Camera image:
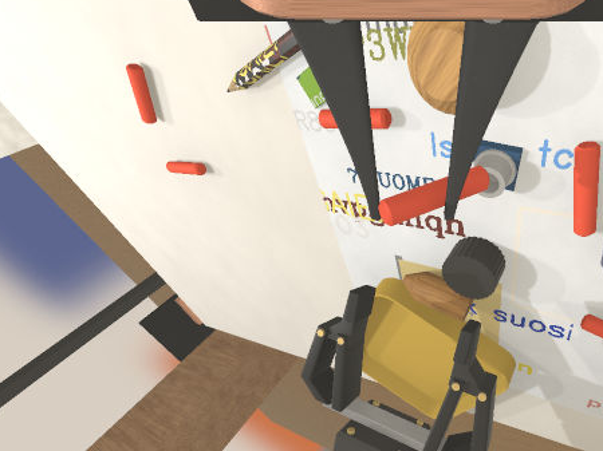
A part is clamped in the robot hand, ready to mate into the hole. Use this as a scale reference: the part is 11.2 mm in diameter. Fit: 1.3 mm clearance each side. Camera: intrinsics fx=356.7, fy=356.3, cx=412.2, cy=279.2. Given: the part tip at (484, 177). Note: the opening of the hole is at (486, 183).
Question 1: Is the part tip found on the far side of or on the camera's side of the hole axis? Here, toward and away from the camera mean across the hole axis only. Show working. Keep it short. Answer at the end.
Tip at (484, 177), hole at (486, 183)
Gap along the axis ≈ 27.2 mm
Pushed straight in, it lands at (503, 142)
Its miss has a component of 43.1 px towards the camera
Scale that way ≈ 1.64 px/mm
Offset = 43.1 / 1.64 = 26.3 mm
Answer: camera's side
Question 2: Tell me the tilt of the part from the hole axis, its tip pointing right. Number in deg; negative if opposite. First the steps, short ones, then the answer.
Tip at (484, 177)
30 mm back along its center line: (424, 199)
If it were straight, that would be at (457, 222)
The difference has a component of 41.2 px left
At about 2.45 px/mm, that's 41.2 / 2.45 = 16.8 mm
Its back end leans asin(16.8 / 30) = 34° that way, so its tip points right
Answer: 34
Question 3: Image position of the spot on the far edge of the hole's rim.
(482, 191)
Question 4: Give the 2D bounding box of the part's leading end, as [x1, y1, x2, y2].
[478, 168, 489, 186]
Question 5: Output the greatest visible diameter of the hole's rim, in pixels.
26 px
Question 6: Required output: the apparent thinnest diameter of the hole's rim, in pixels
20 px
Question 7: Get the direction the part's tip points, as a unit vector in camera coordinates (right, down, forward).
[0.88, -0.39, 0.29]
